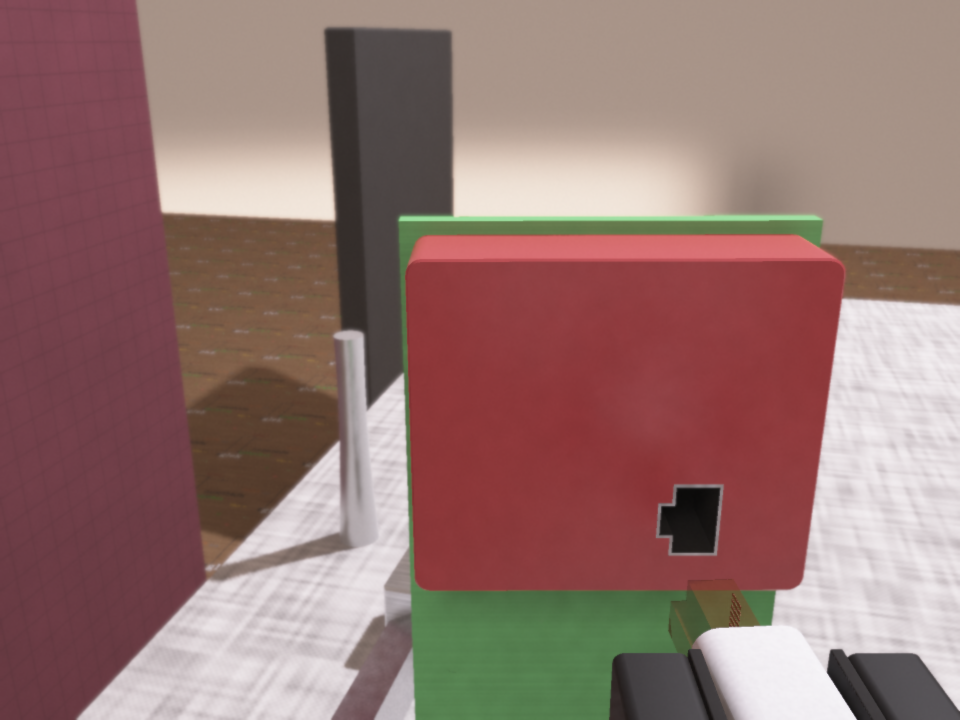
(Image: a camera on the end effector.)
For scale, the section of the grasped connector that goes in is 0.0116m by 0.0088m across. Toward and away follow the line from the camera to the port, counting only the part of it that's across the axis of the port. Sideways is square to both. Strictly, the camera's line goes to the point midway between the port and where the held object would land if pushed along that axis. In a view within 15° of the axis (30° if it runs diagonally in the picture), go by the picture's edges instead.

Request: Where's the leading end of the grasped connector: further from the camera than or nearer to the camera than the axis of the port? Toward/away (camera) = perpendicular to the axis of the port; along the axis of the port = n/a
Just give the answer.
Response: Further

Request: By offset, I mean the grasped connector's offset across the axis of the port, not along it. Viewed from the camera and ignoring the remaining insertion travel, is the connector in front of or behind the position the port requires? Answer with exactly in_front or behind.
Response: behind

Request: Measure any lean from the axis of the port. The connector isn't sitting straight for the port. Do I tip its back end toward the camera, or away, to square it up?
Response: Toward

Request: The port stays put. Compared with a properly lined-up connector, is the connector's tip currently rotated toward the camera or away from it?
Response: The tip is rotated 2° toward the camera.

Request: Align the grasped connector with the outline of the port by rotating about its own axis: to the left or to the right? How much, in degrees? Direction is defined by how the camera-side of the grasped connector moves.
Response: 0°
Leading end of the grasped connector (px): (706, 613)
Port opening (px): (695, 520)
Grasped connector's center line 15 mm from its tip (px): (741, 684)
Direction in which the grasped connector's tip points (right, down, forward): [-0.06, -0.34, 0.94]
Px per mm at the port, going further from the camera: 5.4

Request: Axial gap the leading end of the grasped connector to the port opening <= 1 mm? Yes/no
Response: No
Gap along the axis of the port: 0.0171 m
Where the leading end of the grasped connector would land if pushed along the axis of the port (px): (681, 549)
